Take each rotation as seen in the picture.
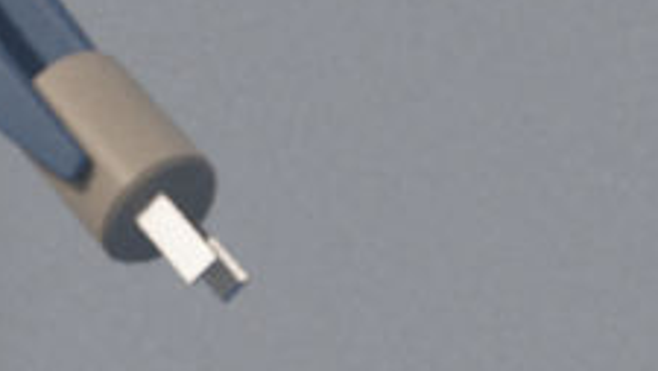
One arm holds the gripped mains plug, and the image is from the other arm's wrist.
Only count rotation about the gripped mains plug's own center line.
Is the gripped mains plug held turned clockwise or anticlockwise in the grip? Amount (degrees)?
Clockwise, 15 degrees
